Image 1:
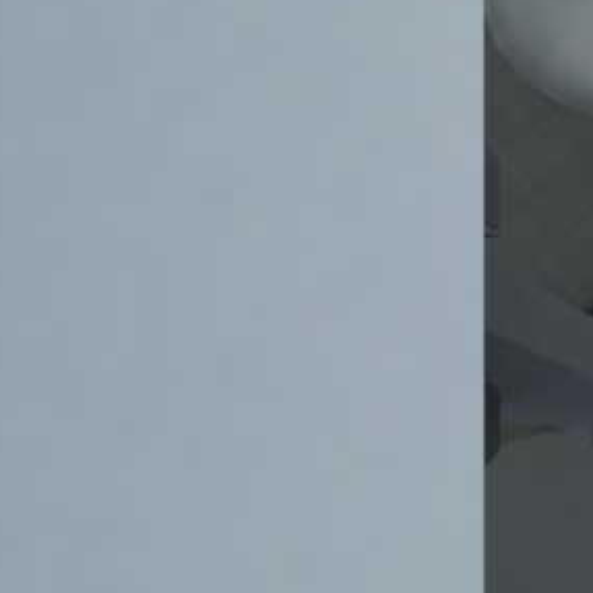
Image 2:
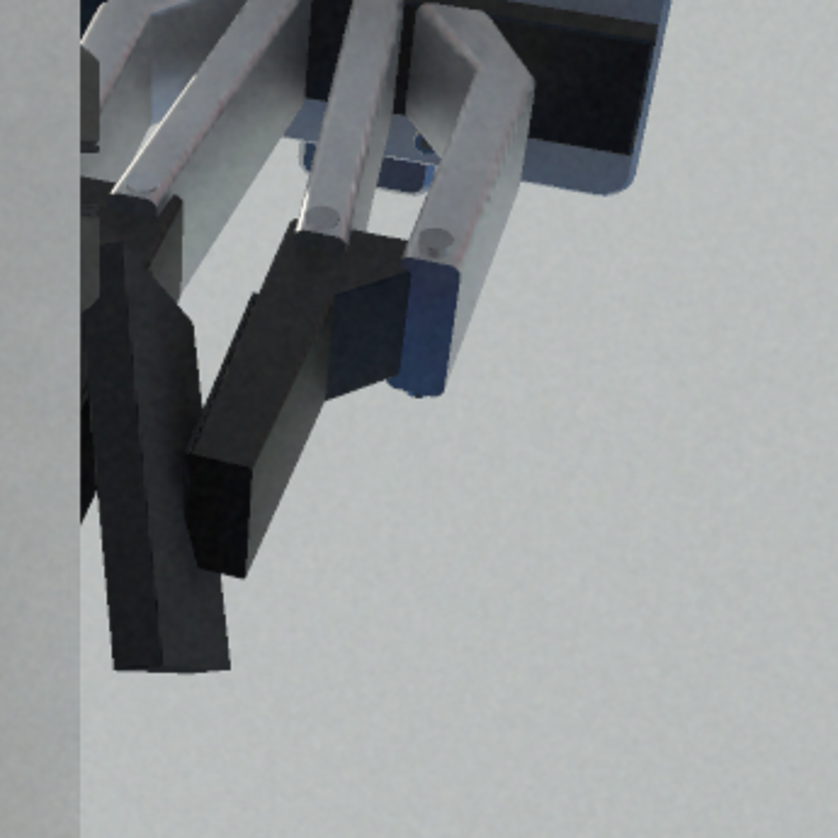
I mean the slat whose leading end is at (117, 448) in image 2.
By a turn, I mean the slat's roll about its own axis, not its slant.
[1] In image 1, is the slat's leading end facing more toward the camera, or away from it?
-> Away
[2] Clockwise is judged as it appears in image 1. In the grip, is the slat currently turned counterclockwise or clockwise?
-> Clockwise
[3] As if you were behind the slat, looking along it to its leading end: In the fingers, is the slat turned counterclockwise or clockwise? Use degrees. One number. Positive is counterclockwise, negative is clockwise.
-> -20
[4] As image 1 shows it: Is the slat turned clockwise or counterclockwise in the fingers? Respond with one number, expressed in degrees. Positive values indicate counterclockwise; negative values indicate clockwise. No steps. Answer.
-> -20
